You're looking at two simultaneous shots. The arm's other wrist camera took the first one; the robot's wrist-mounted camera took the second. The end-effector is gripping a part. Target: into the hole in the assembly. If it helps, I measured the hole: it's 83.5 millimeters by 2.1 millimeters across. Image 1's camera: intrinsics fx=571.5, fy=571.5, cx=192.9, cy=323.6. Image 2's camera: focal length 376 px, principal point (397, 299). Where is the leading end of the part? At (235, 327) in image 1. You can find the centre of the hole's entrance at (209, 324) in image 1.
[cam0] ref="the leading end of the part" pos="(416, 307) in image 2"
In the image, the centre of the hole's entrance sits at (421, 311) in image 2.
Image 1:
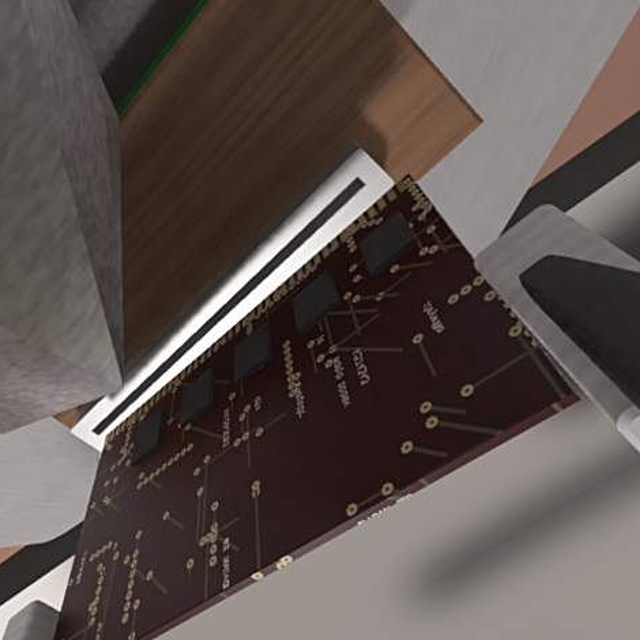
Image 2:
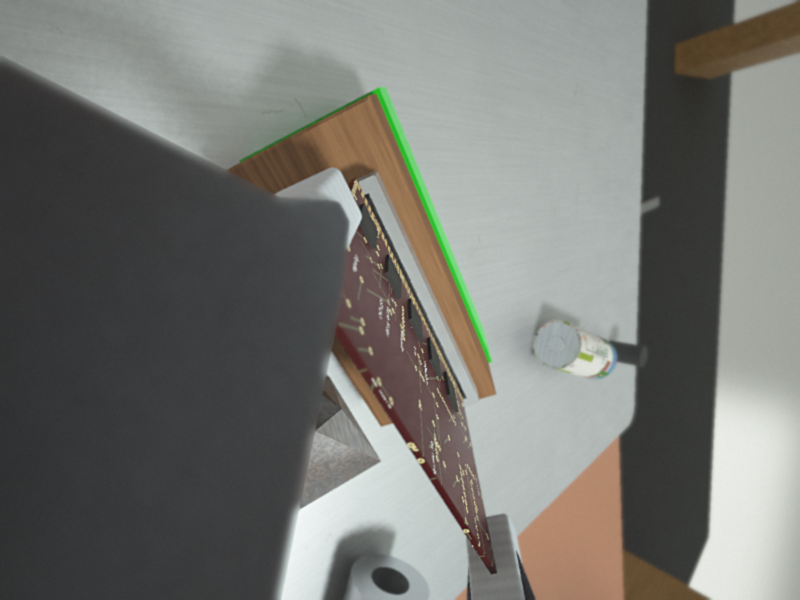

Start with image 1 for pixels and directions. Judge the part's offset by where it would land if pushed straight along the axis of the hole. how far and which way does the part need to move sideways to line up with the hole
5 mm left
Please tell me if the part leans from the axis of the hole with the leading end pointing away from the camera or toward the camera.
Toward
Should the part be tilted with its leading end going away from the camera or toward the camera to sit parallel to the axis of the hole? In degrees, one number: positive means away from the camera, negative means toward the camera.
3
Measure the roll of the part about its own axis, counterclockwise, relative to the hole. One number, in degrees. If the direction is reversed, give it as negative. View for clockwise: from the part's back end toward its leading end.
-1
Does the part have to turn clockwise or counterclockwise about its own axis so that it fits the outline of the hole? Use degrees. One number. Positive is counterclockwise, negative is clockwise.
1
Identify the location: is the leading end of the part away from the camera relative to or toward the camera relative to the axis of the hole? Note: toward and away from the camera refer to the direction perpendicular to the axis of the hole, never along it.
Toward
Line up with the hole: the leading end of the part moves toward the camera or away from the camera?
Away
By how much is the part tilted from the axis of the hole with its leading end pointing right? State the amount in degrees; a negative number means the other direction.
0
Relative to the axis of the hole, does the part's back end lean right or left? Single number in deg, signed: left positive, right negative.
0
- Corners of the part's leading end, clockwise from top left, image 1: (111, 429), (398, 181), (404, 187), (116, 433)
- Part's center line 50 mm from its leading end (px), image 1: (235, 554)
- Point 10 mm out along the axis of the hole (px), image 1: (208, 350)
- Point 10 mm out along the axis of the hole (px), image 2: (421, 328)
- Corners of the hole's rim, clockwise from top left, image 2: (364, 200), (370, 198), (465, 395), (460, 396)
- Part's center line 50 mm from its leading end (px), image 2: (427, 450)
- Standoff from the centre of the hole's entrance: 8 mm
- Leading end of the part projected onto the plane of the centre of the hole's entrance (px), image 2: (416, 293)
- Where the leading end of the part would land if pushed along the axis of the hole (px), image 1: (234, 306)
